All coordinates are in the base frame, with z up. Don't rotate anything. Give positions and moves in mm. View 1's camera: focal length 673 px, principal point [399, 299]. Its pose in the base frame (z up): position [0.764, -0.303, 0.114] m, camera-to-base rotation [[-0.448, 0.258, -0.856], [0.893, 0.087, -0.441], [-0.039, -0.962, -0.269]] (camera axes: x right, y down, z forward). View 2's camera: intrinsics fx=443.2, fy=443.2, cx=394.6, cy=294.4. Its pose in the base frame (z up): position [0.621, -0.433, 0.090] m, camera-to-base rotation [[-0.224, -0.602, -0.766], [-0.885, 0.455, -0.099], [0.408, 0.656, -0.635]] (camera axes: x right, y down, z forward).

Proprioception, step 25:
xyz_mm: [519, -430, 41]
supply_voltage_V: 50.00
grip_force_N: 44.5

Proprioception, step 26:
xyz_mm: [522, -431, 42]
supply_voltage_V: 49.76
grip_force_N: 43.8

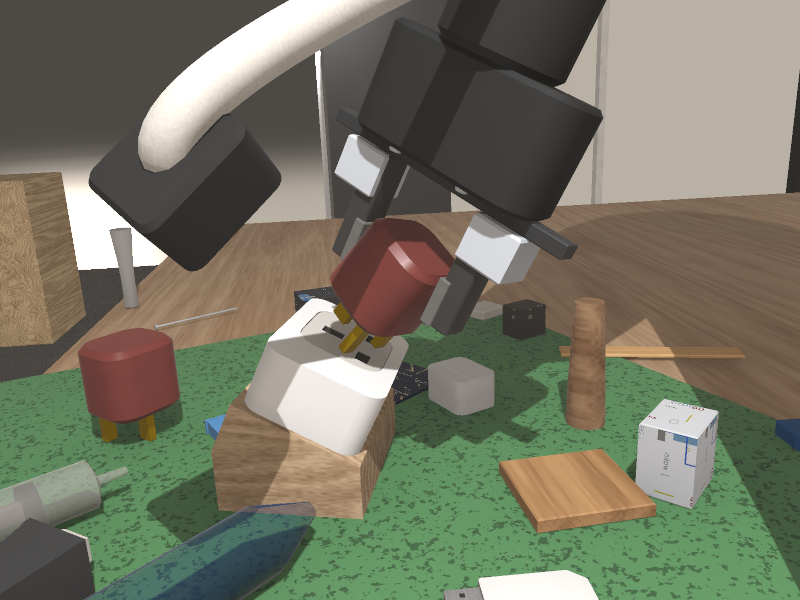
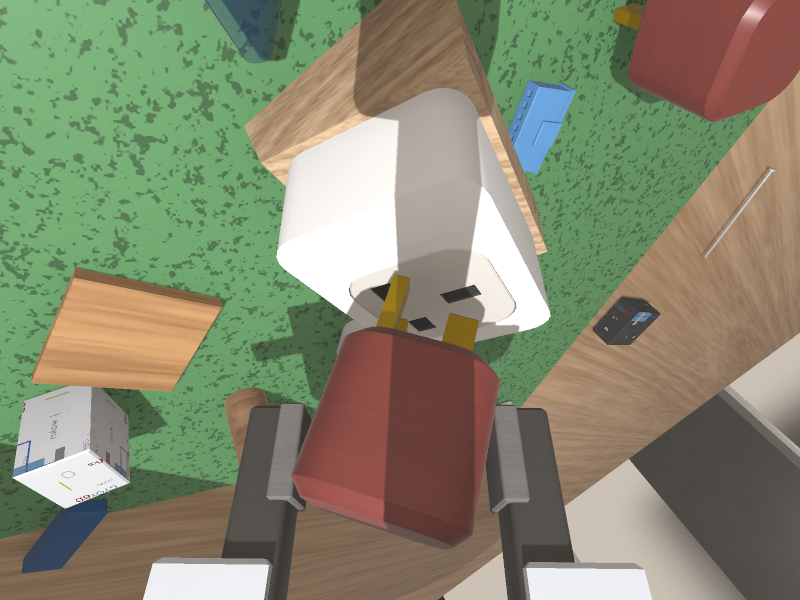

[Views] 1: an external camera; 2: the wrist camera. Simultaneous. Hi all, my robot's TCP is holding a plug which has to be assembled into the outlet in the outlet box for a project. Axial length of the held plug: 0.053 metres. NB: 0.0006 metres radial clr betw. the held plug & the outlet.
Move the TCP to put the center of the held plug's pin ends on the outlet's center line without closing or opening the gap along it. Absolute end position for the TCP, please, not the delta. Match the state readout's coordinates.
[519, -431, 42]
